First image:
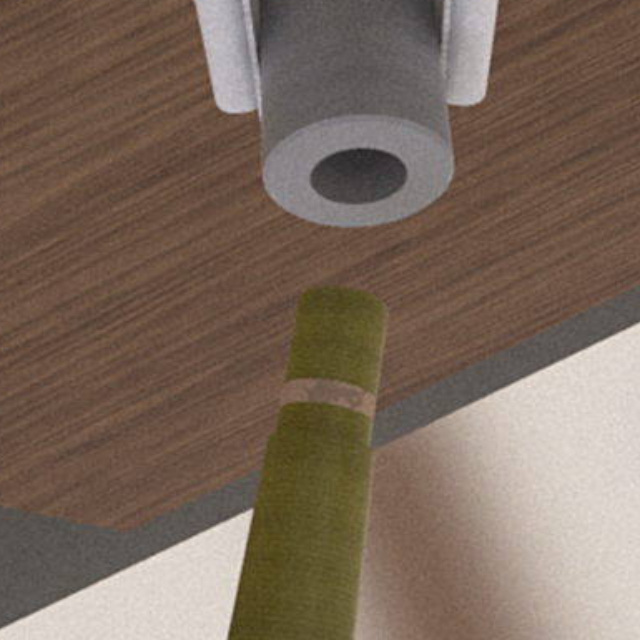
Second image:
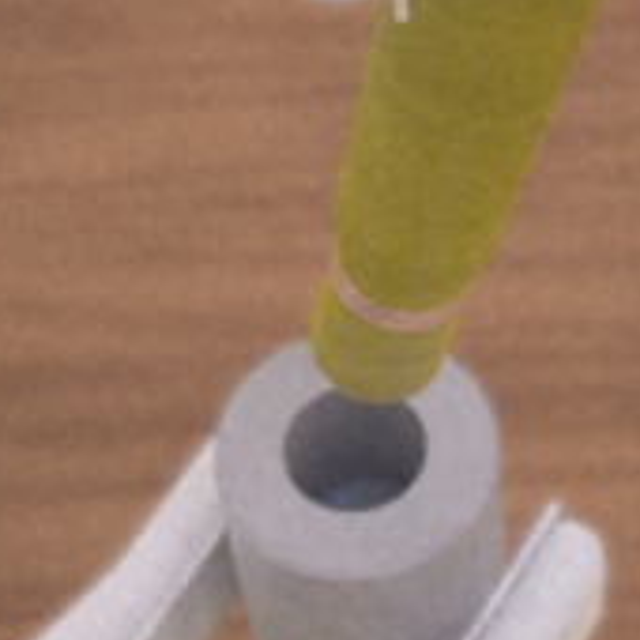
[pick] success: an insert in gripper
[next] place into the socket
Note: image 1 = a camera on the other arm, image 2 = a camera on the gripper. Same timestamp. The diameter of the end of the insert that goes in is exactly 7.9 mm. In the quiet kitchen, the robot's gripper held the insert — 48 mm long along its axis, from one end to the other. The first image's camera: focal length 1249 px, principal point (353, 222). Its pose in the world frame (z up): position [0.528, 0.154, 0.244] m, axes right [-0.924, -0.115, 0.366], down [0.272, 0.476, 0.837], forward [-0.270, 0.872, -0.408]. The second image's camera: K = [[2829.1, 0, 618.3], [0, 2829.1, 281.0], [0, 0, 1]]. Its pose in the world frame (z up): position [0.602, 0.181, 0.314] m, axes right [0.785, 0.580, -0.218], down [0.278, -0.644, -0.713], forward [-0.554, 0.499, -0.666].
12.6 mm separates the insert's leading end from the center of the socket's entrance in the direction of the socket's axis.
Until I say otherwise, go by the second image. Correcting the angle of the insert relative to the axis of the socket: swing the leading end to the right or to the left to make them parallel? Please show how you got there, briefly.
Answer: Leading end at (375, 346)
30 mm back along its center line: (476, 35)
If it were straight, that would be at (331, 32)
The difference has a component of 143.3 px to the right
At about 20.43 px/mm, that's 143.3 / 20.43 = 7.0 mm
Its back end leans asin(7.0 / 30) = 13° that way, so its leading end points to the left
So: right

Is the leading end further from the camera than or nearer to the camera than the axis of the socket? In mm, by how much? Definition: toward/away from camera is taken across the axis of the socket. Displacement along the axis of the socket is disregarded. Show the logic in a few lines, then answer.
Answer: The second image: leading end at (375, 346), socket at (354, 448)
The first image: leading end at (343, 303), socket at (358, 177)
Let g be the gap along the axis, d the offset away from the second image's camera, and s the offset to the right in the second image
s ≈ 2.1 mm
In the second image it looks 5.6 mm out along the axis: 0.49 g + 0.87 d - 0.01 s = 5.6
In the first image it looks 10.8 mm out along the axis: 0.82 g + 0.46 d + 0.34 s = 10.8
Solving: g = 12.7 mm, d = -0.7 mm
So: 0.7 mm nearer
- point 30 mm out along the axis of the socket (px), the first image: (381, 489)
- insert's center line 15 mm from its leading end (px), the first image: (317, 472)
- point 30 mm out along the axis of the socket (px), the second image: (309, 174)
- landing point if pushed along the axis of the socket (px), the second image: (390, 451)
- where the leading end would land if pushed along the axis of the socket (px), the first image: (336, 183)
